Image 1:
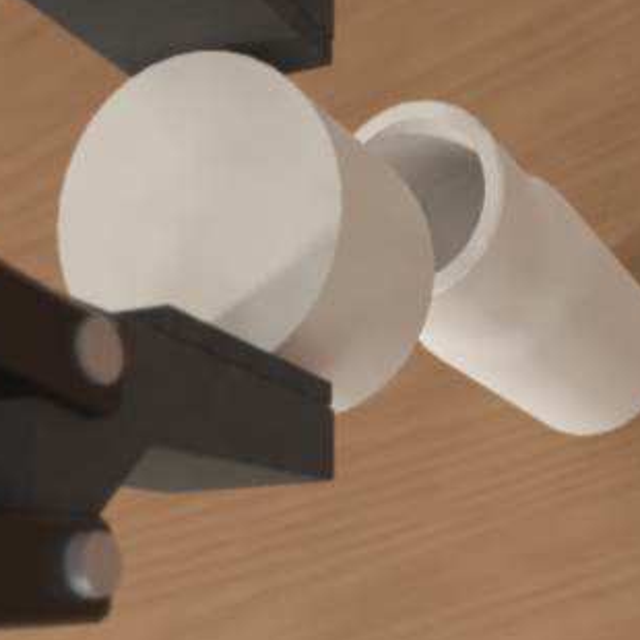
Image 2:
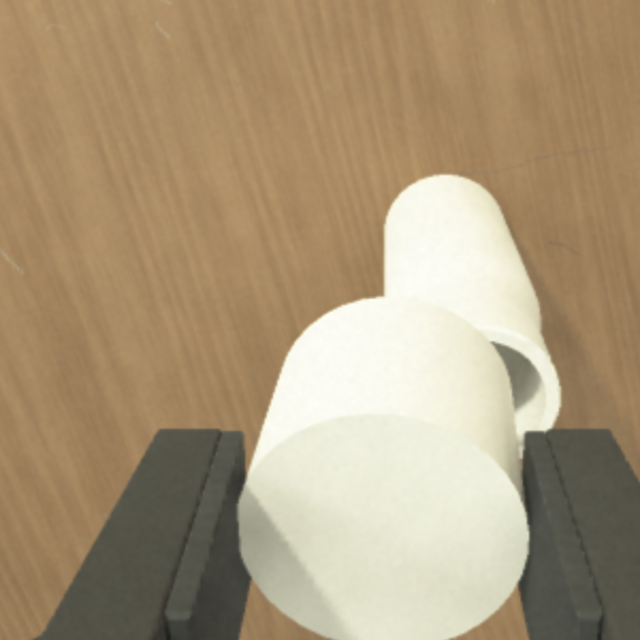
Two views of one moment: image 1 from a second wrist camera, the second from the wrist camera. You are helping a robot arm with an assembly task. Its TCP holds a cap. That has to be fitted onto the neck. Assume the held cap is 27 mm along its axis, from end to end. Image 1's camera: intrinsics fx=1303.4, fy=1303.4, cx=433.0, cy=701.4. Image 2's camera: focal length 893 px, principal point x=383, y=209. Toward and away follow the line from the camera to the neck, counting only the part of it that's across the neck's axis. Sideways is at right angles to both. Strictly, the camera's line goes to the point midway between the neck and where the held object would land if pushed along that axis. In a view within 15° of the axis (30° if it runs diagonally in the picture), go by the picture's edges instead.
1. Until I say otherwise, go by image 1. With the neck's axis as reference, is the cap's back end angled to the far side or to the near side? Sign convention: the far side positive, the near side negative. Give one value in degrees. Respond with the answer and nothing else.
-5
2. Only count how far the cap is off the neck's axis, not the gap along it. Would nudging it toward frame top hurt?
No
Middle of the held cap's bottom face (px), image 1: x=308, y=282
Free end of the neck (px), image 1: x=408, y=200
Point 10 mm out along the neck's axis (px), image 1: x=372, y=170
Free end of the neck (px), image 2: x=478, y=402
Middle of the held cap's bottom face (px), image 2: x=394, y=400
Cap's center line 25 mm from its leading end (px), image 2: x=382, y=527
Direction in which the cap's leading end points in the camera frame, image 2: [0.07, -0.36, 0.93]
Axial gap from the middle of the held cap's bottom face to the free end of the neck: 12 mm
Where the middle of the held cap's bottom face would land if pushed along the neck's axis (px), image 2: x=393, y=359
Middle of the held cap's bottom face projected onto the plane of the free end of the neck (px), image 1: x=356, y=311
